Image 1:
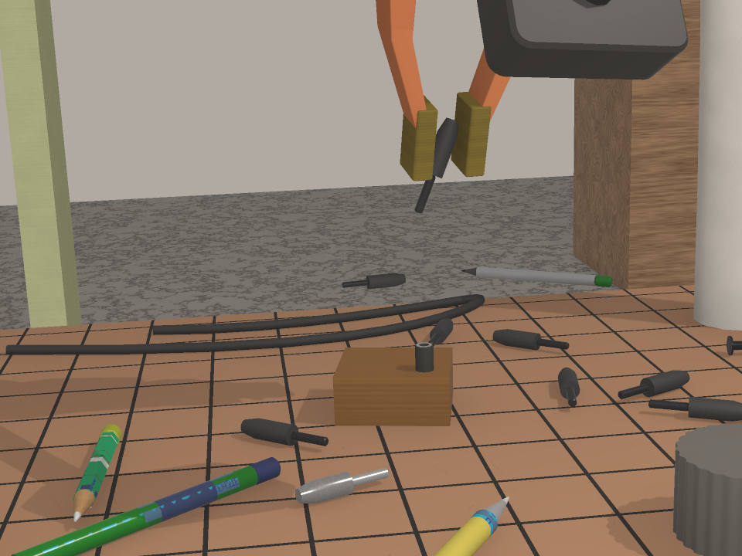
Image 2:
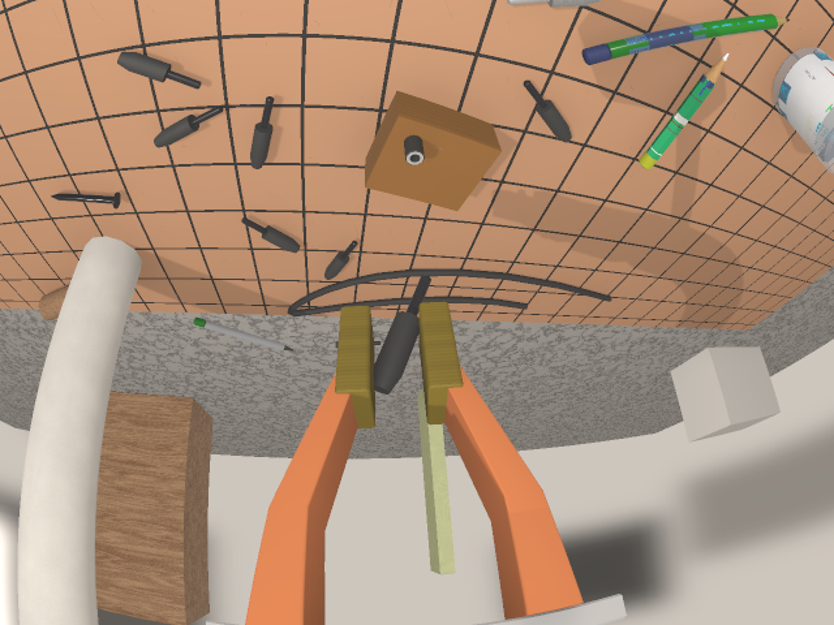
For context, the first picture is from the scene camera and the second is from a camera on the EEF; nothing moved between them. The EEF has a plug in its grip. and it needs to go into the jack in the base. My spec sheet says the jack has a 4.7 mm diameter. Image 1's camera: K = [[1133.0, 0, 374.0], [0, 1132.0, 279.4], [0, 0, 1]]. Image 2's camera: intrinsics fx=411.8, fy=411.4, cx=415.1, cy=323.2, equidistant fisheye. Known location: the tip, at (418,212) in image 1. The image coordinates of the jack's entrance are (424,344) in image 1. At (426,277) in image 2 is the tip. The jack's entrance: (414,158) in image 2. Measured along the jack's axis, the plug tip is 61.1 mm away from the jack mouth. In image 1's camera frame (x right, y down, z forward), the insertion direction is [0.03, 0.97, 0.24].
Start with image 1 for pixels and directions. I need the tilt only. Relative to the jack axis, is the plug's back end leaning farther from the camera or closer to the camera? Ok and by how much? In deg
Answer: Farther, 8°

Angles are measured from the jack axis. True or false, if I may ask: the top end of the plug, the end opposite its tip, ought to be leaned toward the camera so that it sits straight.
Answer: True

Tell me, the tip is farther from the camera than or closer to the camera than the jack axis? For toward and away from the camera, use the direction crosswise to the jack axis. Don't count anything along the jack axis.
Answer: Farther

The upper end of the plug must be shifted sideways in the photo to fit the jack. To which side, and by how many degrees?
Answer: Left, 22°

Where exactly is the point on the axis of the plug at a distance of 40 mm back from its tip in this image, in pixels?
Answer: (449,128)

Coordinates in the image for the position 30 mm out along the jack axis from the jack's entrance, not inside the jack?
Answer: (422,281)

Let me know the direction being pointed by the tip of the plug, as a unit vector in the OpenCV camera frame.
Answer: [-0.35, 0.93, 0.10]

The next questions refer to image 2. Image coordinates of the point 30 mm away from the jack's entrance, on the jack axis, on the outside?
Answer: (420,206)

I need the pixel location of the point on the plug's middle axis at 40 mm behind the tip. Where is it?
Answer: (385,378)

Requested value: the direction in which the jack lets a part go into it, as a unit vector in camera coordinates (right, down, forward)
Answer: [-0.07, -0.88, 0.47]

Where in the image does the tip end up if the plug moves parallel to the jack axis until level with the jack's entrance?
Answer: (414,165)

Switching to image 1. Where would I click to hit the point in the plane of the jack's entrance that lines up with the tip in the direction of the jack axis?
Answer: (421,342)
